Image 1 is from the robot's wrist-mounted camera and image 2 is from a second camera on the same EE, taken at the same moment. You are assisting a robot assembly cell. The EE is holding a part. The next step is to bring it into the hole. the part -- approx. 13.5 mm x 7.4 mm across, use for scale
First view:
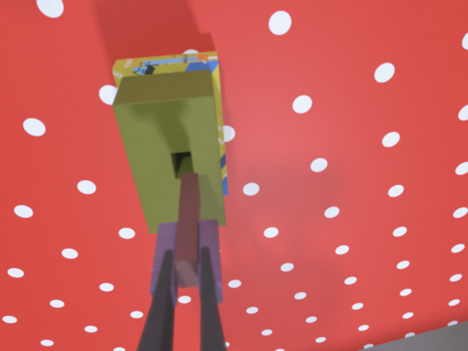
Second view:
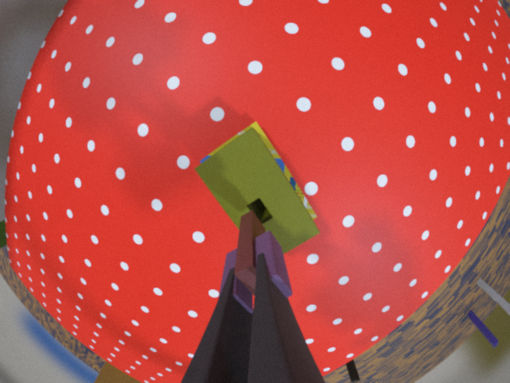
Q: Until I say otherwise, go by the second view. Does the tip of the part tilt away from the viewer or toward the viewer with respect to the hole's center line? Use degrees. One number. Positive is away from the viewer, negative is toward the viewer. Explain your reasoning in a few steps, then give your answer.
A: Tip at (253, 222)
30 mm back along its center line: (253, 251)
If it were straight, that would be at (250, 250)
The difference has a component of 1.5 px away from the viewer
At about 1.99 px/mm, that's 1.5 / 1.99 = 0.8 mm
Its back end leans asin(0.8 / 30) = 2° that way, so its tip points toward the viewer
Answer: -2
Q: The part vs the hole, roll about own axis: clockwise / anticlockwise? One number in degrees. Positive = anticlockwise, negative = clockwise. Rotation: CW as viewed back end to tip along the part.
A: -1
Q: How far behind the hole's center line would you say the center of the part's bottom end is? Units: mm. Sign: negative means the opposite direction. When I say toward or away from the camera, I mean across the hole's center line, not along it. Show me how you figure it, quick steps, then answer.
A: The second view: tip at (253, 222), hole at (259, 211)
The first view: tip at (191, 185), hole at (182, 166)
Let g be the gap along the axis, d the offset away from the second view's camera, and s the offset to the right in the second view
s ≈ -3.5 mm
In the second view it looks 6.1 mm out along the axis: 0.35 g + 0.94 d + 0.04 s = 6.1
In the first view it looks 8.7 mm out along the axis: 0.59 g - 0.71 d - 0.39 s = 8.7
Solving: g = 14.1 mm, d = 1.4 mm
Answer: 1.4
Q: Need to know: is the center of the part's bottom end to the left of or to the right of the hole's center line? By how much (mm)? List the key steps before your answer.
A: Tip at (253, 222), hole at (259, 211)
Gap along the axis ≈ 14.2 mm
Pushed straight in, it lands at (254, 213)
Its miss has a component of 5.7 px to the left
Scale that way ≈ 1.62 px/mm
Offset = 5.7 / 1.62 = 3.5 mm
Answer: 3.5 mm left
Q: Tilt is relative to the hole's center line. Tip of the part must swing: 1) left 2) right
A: 2
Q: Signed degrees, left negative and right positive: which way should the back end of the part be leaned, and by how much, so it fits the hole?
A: -3°
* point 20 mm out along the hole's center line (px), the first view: (182, 193)
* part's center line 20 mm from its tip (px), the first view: (190, 214)
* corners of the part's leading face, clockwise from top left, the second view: (240, 216), (252, 209), (265, 228), (254, 234)
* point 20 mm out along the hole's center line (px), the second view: (259, 224)
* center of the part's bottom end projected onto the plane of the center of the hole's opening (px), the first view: (190, 166)
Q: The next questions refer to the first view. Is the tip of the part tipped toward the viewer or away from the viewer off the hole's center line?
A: away
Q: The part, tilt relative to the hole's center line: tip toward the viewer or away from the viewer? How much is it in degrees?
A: 3° away
